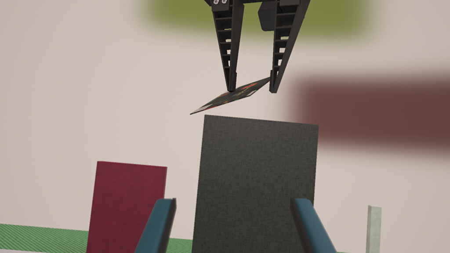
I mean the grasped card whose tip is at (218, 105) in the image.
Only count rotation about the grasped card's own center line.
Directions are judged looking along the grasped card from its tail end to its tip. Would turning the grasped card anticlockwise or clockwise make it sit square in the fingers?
anticlockwise
